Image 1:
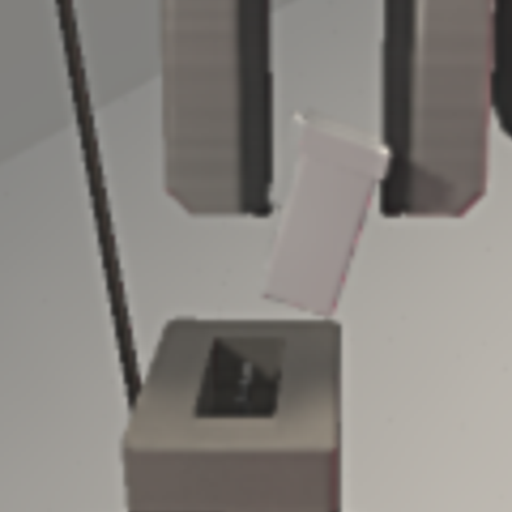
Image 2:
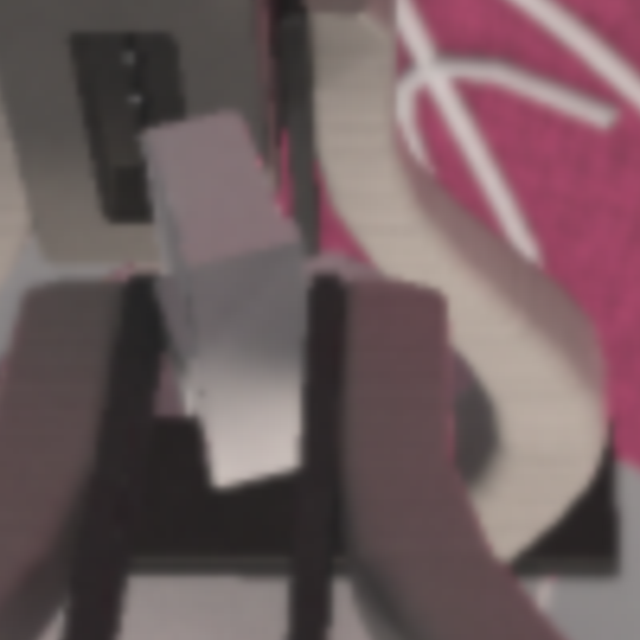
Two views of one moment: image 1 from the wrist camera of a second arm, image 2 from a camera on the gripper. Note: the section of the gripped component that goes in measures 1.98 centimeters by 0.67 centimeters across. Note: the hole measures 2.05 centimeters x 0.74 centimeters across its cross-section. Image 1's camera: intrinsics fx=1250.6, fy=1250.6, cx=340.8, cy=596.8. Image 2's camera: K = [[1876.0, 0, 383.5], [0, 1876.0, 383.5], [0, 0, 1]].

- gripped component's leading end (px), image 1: [297, 285]
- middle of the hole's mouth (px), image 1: [242, 374]
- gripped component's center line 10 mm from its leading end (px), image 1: [331, 177]
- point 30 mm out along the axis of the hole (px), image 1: [229, 33]
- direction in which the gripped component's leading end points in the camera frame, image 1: [-0.31, 0.86, 0.39]
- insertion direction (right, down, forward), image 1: [-0.01, 0.85, 0.53]
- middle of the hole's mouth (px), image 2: [137, 133]
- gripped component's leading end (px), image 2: [204, 226]
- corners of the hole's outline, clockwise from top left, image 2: [65, 30], [175, 31], [200, 224], [103, 223]
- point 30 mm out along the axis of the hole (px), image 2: [98, 492]
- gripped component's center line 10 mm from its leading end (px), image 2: [240, 326]
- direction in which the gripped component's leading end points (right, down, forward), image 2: [-0.30, -0.71, 0.63]
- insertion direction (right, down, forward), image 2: [0.01, -0.83, 0.56]
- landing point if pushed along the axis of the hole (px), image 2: [211, 132]
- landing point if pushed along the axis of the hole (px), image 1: [298, 374]

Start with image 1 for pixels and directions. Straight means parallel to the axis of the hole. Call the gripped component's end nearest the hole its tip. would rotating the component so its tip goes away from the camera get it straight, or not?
yes

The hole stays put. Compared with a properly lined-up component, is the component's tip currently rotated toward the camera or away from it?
The tip is rotated 6.3° toward the camera.

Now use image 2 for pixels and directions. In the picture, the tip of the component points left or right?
left

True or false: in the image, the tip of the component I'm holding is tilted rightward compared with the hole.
False
